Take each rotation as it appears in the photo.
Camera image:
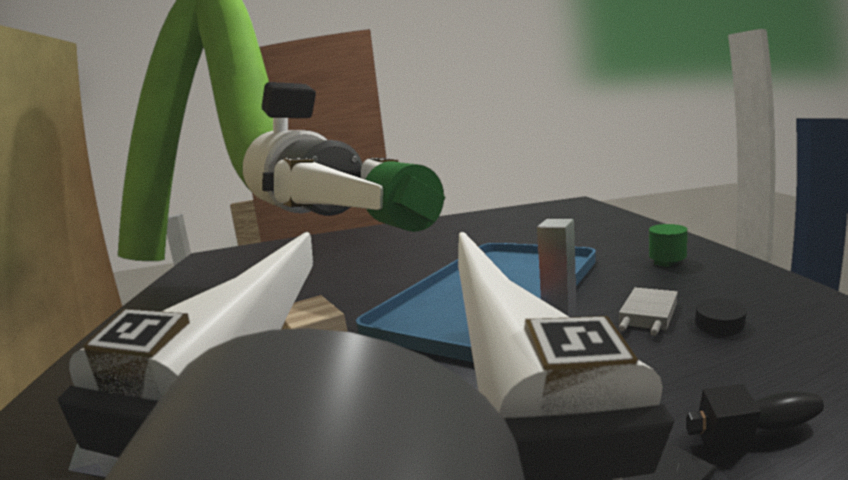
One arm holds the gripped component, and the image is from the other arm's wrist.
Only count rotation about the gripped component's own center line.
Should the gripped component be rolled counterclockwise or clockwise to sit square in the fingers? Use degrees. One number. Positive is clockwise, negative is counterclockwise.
-26
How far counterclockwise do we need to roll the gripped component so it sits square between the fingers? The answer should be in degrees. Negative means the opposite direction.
26
